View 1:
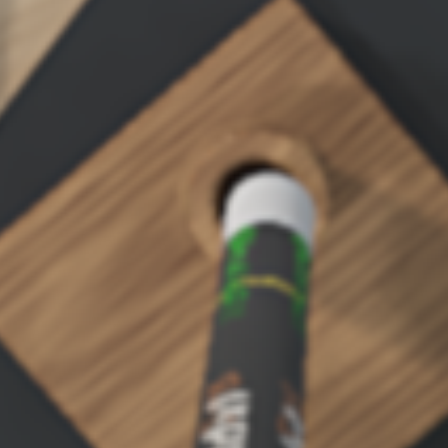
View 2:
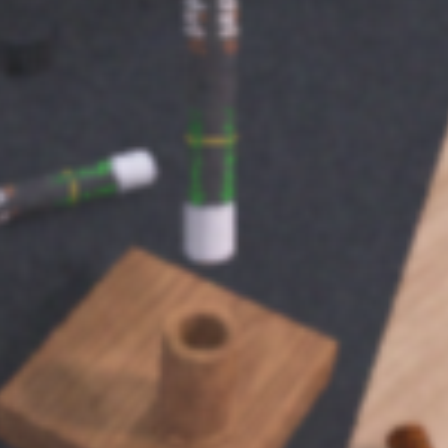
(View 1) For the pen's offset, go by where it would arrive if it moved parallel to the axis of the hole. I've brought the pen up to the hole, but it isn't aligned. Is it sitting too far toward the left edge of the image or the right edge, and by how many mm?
The right edge, 0.9 mm
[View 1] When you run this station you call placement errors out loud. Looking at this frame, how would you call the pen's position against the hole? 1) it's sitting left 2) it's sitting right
2
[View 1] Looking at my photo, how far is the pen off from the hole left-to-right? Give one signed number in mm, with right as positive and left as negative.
+0.9 mm
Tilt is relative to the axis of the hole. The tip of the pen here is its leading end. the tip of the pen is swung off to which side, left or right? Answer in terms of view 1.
right
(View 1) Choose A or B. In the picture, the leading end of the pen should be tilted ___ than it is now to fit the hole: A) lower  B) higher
A
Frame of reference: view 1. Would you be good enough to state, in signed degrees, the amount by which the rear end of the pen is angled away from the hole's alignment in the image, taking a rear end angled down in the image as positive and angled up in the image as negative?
+23°
